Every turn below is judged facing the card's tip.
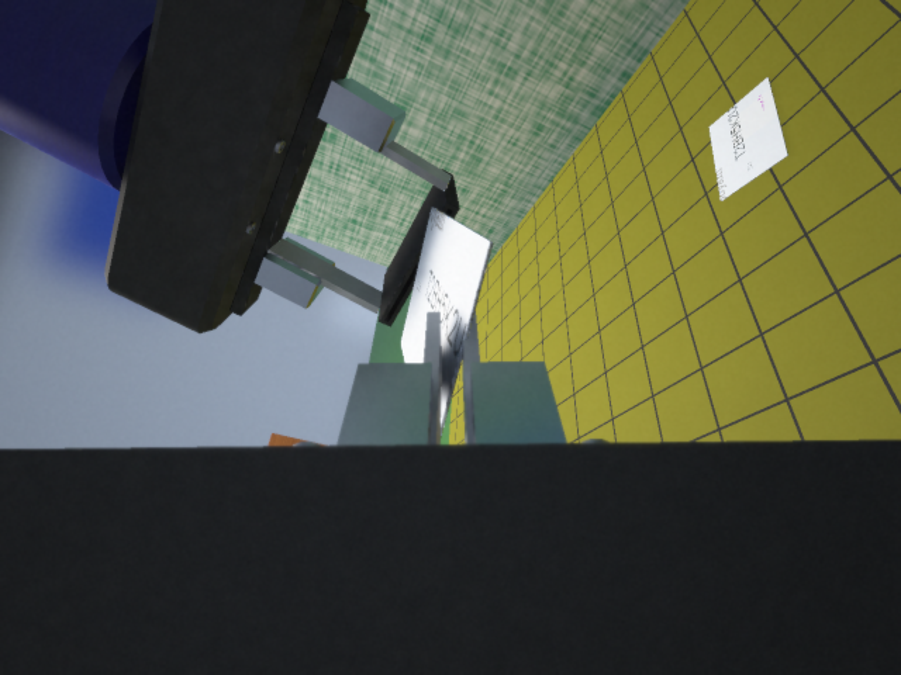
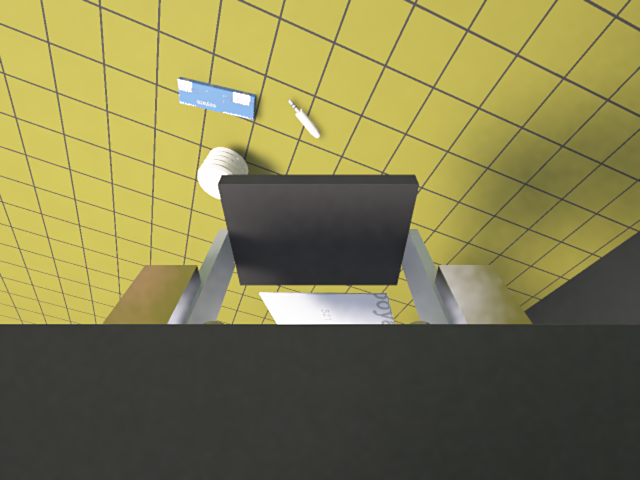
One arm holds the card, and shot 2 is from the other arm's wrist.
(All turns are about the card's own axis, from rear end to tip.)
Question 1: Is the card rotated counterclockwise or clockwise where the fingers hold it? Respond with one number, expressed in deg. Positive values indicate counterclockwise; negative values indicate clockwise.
15
